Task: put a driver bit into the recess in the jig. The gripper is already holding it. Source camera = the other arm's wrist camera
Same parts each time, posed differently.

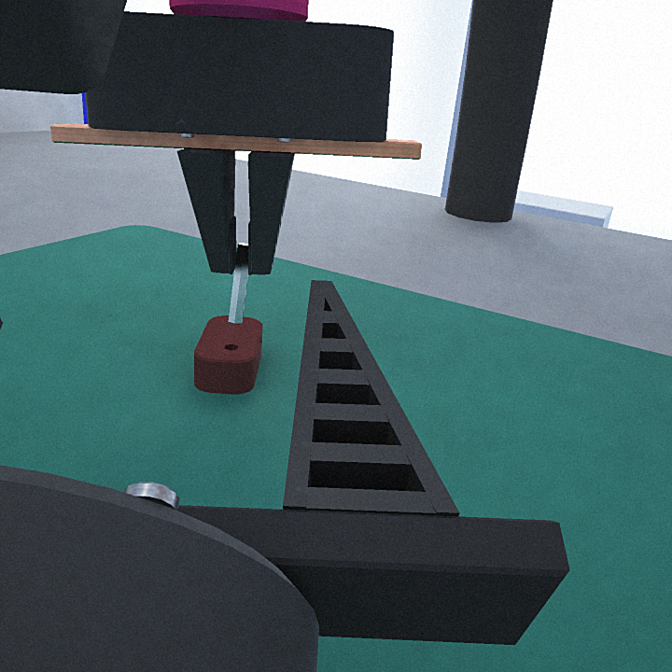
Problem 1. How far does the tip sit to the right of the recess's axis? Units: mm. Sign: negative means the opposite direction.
1.3
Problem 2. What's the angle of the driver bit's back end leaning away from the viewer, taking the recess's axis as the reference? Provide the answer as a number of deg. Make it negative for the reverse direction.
8.1
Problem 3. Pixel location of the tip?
(235, 322)
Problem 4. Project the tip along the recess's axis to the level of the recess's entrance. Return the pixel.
(234, 346)

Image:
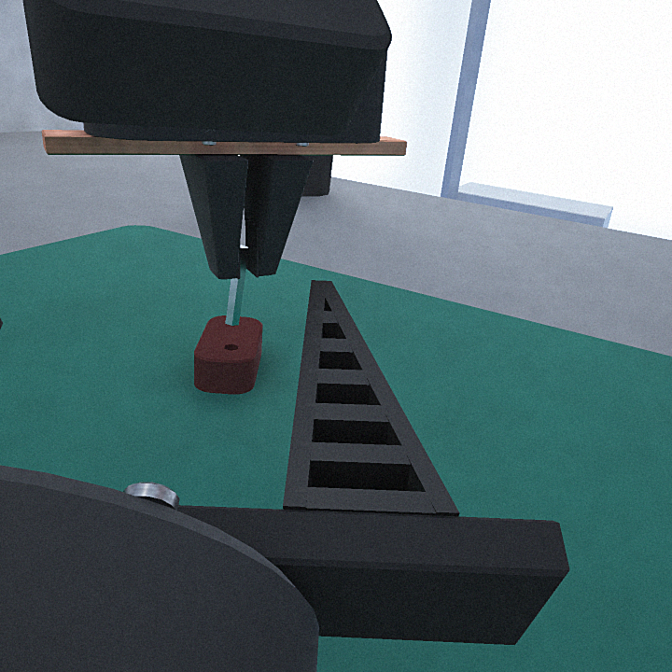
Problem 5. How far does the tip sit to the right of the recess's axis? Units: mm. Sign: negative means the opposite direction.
0.0
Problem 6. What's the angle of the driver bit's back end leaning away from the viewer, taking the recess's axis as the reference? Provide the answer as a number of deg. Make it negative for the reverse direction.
3.9
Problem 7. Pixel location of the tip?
(231, 323)
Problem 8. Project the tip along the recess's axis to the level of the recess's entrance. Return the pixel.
(231, 347)

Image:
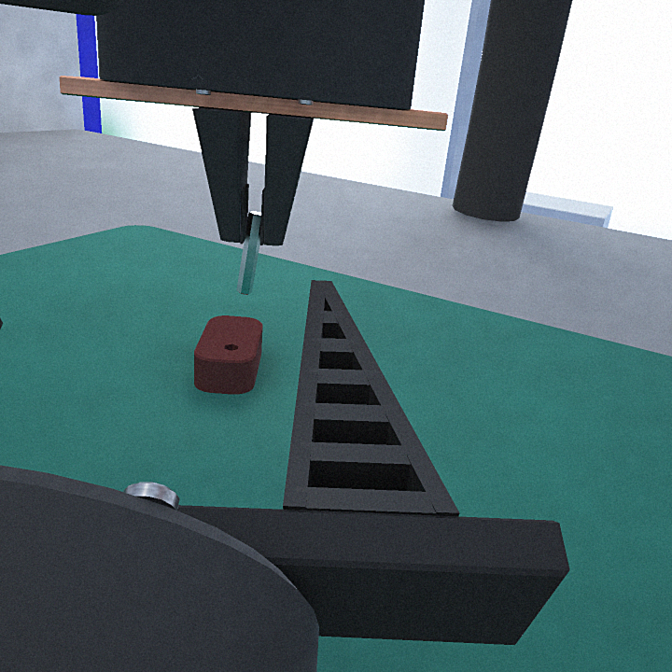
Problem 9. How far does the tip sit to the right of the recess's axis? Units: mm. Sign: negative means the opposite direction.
4.6
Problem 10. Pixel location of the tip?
(244, 292)
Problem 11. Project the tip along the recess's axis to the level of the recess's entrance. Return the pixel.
(242, 348)

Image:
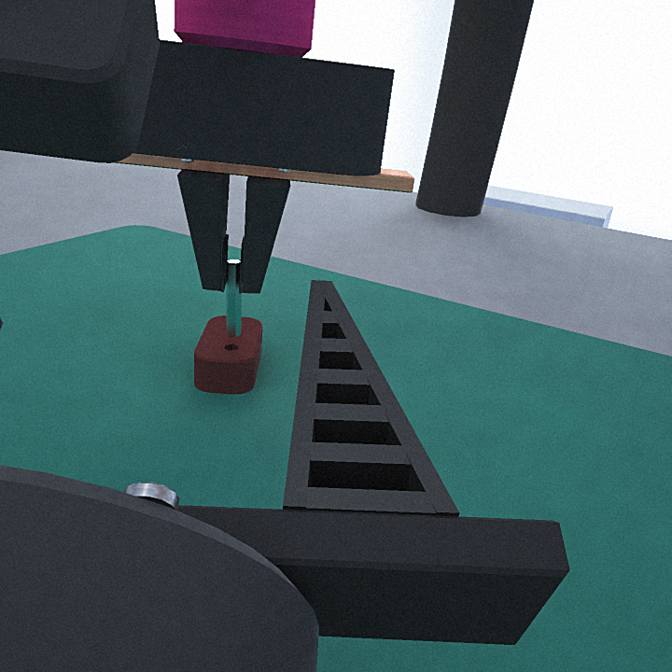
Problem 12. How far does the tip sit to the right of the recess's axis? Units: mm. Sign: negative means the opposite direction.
0.9
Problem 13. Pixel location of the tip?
(233, 334)
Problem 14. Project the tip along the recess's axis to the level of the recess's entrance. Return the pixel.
(233, 340)

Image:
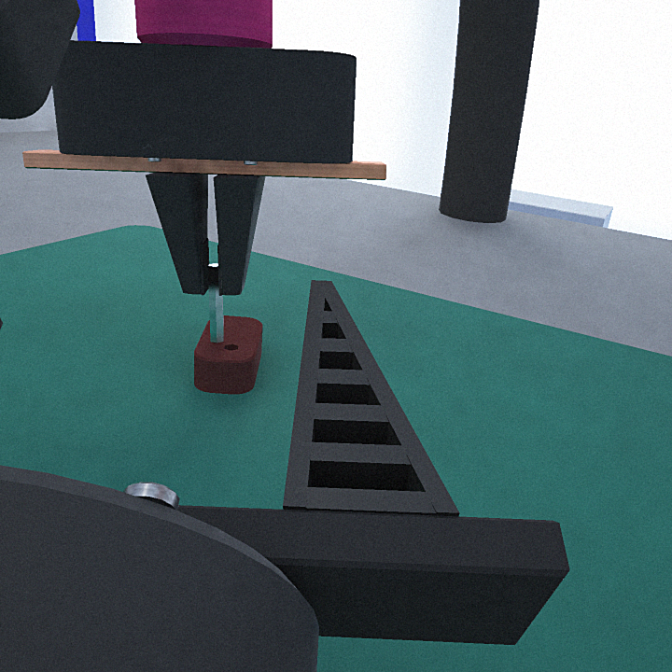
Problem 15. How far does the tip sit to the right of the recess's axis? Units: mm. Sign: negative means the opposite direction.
-5.9
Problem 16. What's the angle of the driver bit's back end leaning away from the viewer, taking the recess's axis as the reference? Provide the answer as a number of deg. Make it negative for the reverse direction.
5.3
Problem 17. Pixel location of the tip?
(217, 341)
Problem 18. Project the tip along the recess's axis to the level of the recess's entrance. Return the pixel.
(217, 344)

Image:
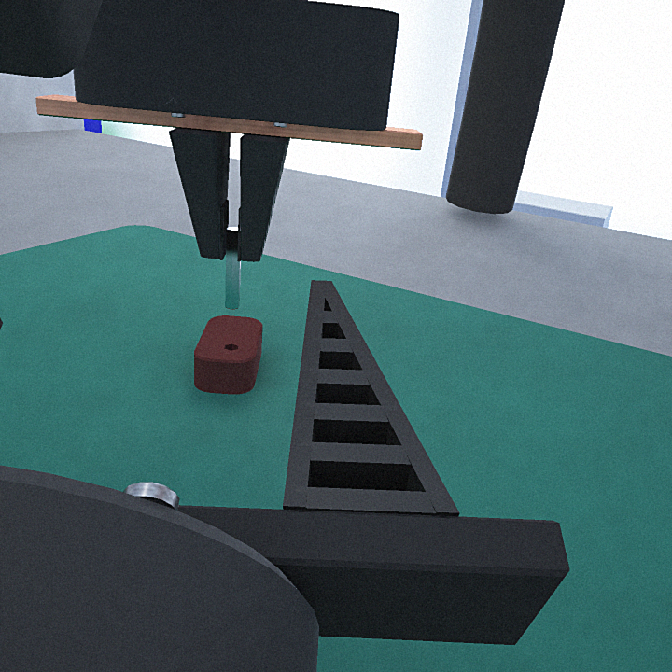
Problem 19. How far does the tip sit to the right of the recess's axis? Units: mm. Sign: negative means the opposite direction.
0.0
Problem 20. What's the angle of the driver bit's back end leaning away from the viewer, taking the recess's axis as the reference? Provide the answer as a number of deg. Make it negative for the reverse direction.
0.0
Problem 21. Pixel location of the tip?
(232, 307)
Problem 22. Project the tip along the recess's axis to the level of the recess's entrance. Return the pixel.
(231, 347)

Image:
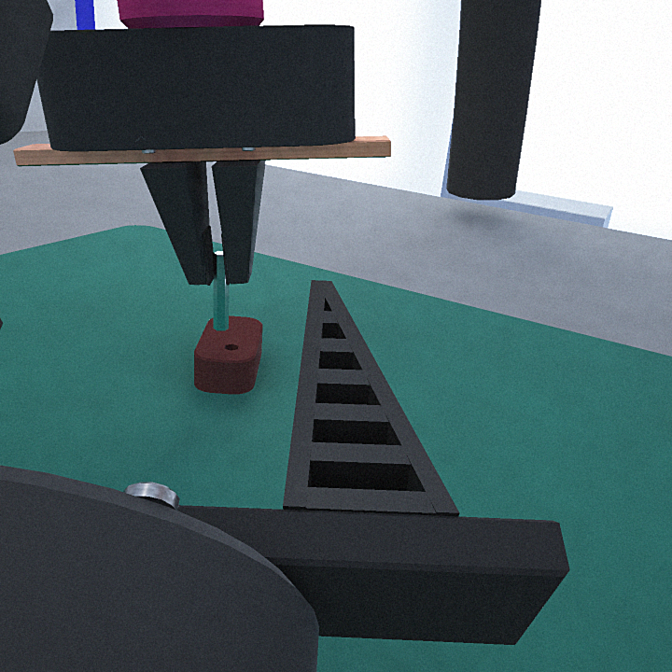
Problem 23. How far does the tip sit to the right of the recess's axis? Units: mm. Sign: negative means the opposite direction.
-4.4
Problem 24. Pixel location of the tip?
(221, 329)
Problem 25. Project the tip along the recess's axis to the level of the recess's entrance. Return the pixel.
(220, 346)

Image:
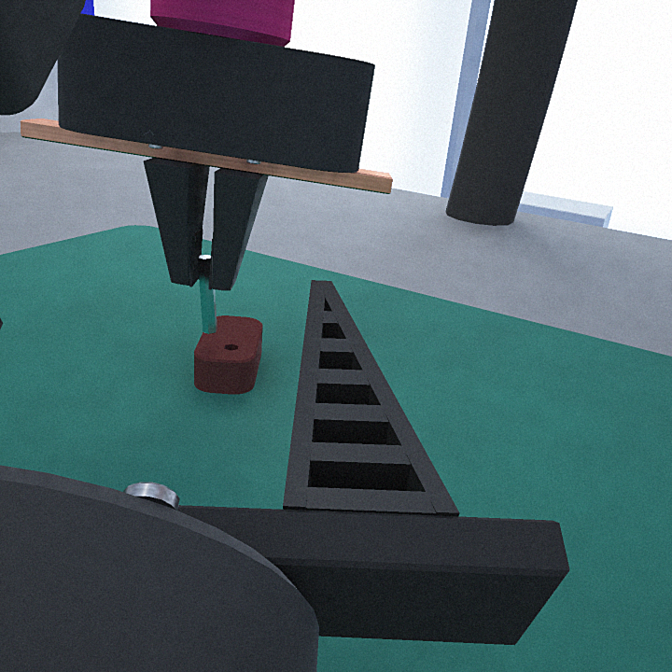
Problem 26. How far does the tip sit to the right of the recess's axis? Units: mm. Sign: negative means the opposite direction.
-8.9
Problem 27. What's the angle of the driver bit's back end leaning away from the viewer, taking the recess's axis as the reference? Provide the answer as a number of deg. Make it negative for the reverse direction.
-1.5
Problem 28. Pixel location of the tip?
(210, 331)
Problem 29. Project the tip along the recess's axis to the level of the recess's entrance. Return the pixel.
(210, 344)
